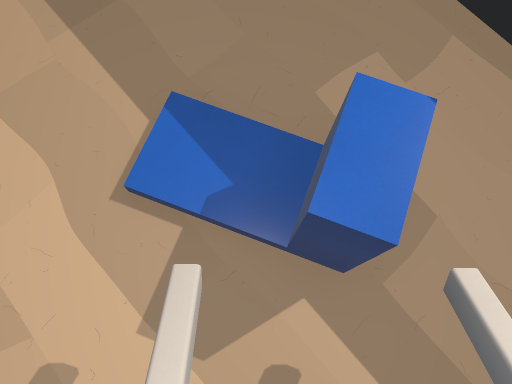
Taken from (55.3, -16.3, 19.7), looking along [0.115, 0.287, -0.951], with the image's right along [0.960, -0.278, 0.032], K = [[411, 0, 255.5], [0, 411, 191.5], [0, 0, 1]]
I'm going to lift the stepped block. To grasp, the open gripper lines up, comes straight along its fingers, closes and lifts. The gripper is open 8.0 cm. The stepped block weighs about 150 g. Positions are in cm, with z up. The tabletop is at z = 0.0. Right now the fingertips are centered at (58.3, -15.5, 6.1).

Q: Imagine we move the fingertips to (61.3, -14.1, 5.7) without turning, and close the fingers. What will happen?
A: It's held firmly, and lifts cleanly.

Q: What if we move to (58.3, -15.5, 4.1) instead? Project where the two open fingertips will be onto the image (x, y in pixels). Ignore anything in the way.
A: (207, 279) and (419, 282)

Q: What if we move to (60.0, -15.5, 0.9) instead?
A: (249, 276) and (424, 278)

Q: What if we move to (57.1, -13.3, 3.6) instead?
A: (165, 235) and (365, 238)

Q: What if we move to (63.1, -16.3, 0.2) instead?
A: (318, 276) and (485, 278)
